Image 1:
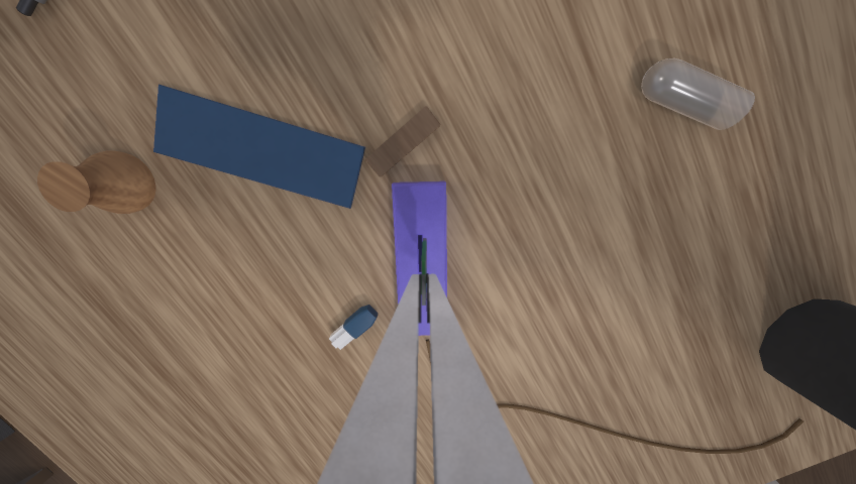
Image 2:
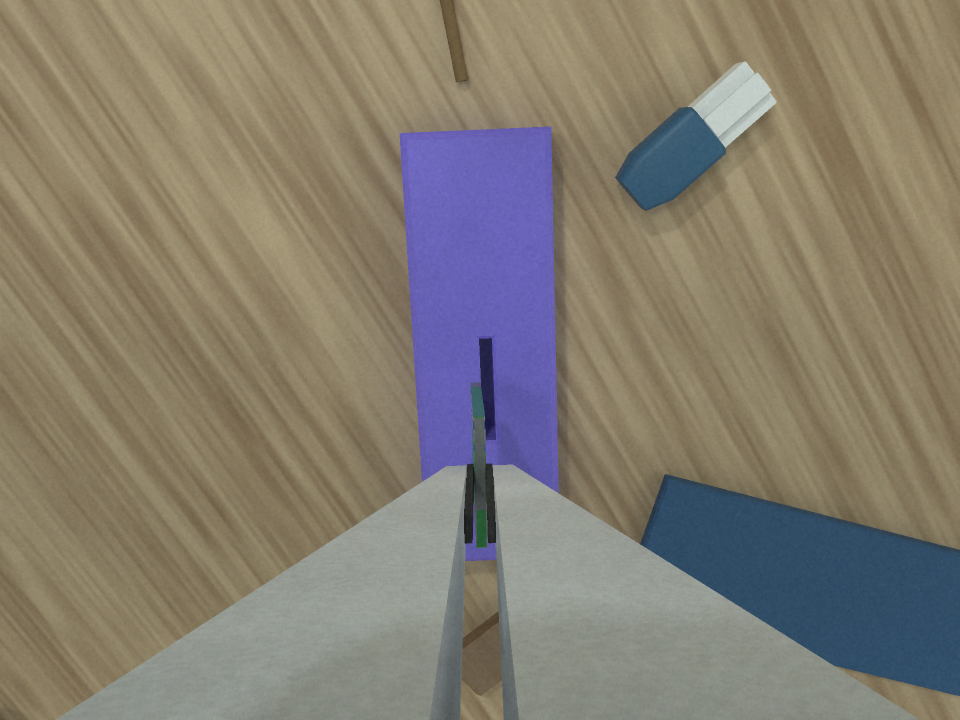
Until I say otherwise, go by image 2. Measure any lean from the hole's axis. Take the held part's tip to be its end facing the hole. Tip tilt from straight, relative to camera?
6° away from the camera.

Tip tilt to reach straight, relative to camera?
6° toward the camera.

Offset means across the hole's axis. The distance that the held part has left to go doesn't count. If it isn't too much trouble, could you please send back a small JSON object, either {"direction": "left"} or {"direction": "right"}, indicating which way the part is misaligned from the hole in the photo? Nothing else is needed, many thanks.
{"direction": "left"}

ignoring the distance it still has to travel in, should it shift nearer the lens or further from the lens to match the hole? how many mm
nearer the lens, 4 mm

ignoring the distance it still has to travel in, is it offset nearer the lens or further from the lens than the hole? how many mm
further from the lens, 4 mm
